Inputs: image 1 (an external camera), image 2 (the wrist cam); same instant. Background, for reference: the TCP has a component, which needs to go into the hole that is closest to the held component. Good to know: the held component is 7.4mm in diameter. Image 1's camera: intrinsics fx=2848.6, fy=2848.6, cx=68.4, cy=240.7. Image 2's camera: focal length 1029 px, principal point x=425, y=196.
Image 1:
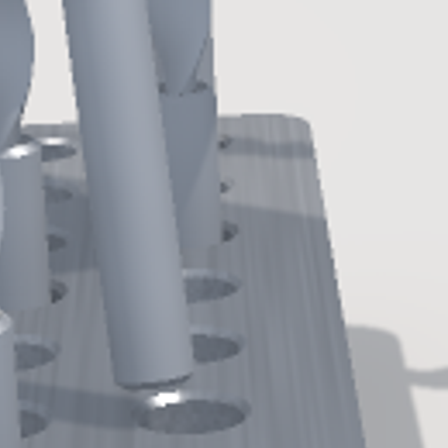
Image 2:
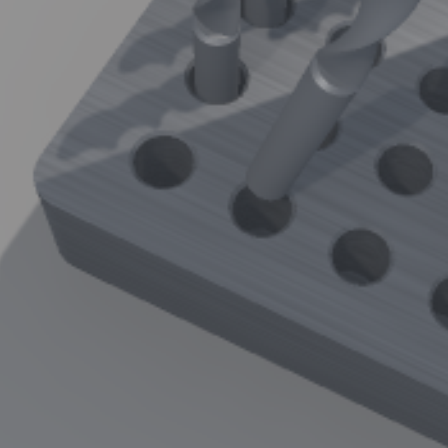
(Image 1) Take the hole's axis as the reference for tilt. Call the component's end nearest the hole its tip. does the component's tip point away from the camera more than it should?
no
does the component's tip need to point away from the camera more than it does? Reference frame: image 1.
yes
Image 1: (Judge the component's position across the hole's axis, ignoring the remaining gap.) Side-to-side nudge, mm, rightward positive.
3 mm
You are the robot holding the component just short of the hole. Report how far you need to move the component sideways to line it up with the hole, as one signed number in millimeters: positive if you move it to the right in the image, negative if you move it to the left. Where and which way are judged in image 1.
+3 mm
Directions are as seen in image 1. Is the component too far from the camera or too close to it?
Too close to the camera, by 1 mm.
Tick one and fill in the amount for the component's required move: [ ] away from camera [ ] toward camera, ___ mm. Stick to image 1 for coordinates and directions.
Away from camera, 1 mm
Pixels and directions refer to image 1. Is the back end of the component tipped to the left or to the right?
left
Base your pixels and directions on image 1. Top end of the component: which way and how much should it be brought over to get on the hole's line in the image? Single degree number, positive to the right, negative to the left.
5°
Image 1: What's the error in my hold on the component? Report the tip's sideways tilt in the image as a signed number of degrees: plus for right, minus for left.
5°
